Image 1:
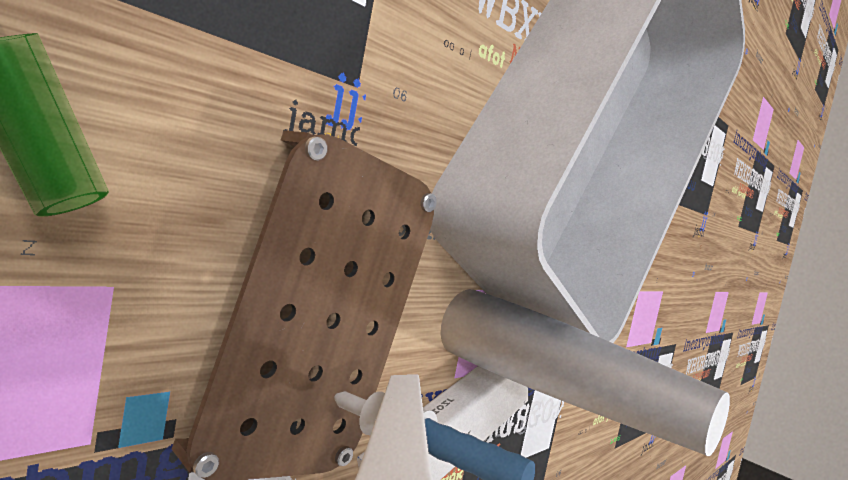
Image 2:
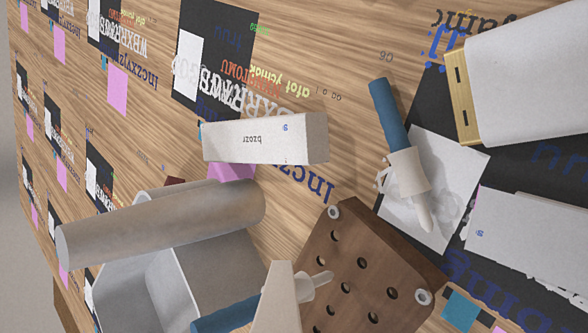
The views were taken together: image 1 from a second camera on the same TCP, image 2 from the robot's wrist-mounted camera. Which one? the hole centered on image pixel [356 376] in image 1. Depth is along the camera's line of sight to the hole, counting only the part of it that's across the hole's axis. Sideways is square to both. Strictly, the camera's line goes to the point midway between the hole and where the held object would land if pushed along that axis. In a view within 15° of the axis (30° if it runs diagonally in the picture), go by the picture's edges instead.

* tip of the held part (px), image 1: (336, 396)
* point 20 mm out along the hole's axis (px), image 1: (398, 402)
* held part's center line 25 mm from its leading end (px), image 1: (402, 424)
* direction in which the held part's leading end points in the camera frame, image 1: [-0.80, -0.12, 0.59]
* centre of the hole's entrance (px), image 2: (320, 261)
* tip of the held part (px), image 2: (332, 274)
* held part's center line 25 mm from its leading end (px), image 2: (285, 294)
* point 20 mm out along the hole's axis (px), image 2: (289, 276)
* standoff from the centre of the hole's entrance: 5.1 mm
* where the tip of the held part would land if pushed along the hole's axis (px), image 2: (339, 270)
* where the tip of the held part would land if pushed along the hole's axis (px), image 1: (326, 390)
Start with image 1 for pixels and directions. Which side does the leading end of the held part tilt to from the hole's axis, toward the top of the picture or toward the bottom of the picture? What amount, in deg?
down, 8.2 deg
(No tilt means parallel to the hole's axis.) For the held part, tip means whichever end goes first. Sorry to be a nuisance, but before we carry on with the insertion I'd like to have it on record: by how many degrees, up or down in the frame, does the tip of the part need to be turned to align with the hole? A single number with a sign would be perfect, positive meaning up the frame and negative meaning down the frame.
+8.2°
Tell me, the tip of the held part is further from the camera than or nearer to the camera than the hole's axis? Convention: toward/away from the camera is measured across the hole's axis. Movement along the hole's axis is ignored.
nearer
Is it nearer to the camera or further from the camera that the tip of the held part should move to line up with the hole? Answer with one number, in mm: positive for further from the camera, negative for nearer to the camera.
7.6
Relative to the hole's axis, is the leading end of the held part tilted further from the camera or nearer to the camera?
nearer
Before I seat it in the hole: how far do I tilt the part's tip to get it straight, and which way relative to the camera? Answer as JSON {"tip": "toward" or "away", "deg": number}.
{"tip": "away", "deg": 4.2}
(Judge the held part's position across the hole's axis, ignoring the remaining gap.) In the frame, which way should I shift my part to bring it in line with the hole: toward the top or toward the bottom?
top
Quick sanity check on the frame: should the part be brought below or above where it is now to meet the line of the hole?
Above
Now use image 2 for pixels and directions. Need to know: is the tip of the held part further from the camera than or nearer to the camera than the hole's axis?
nearer
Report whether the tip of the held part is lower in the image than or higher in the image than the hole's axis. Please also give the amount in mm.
lower, 7.2 mm
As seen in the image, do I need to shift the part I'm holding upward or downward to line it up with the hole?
upward
